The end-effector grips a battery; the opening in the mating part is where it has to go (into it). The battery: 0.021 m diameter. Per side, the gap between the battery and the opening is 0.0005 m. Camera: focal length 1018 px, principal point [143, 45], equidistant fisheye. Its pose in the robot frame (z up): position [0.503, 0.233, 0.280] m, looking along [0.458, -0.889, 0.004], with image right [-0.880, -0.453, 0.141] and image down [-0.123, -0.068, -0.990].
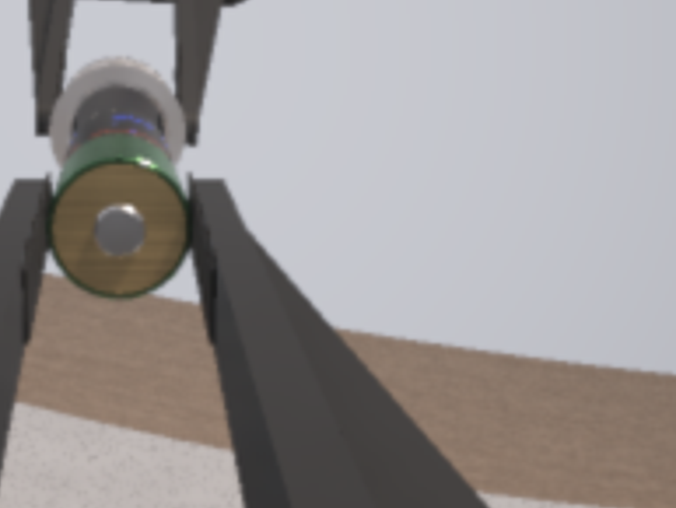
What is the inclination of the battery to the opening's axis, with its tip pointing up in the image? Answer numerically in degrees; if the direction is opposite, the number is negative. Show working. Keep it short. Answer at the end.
Tip at [117, 157]
50 mm back along its center line: [118, 203]
If it were straight, that would be at [118, 203]
The difference has a component of 0.0 px up in the image
At about 6.07 px/mm, that's 0.0 / 6.07 = 0.0 mm
Its tail end leans asin(0.0 / 50) = 0° that way
So: 0
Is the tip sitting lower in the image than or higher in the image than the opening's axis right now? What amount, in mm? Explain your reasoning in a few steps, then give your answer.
Tip at [117, 157], opening at [117, 132]
Gap along the axis ≈ 26.4 mm
Pushed straight in, it lands at [117, 141]
Its miss has a component of 8.3 px down in the image
Scale that way ≈ 4.21 px/mm
Offset = 8.3 / 4.21 = 2.0 mm
So: lower, 2.0 mm
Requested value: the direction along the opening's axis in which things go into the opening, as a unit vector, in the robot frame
[0.49, -0.87, 0.04]
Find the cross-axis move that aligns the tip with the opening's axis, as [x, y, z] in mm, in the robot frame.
[0.1, 0.1, 2.0]
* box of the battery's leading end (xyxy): [68, 108, 167, 206]
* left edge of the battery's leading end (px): [67, 157]
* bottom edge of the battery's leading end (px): [117, 206]
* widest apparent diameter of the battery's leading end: 100 px
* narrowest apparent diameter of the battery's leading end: 98 px
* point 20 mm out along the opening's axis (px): [117, 144]
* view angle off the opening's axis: 7°
